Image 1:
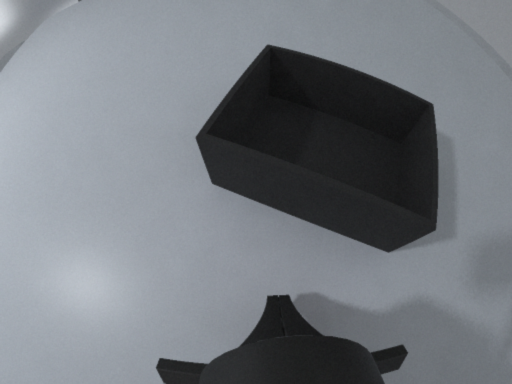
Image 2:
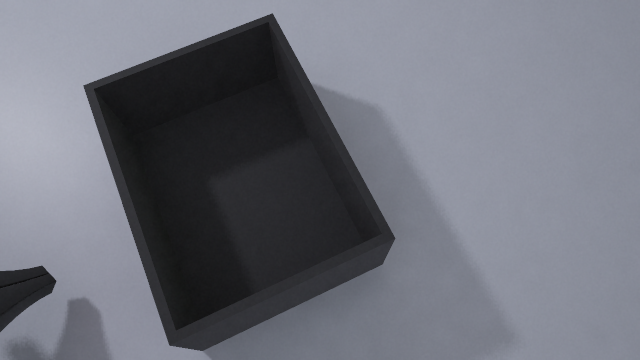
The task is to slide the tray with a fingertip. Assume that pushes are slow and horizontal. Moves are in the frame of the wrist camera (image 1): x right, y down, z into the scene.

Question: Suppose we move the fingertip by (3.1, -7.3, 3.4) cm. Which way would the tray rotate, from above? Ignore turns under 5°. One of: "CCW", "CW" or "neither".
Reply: neither
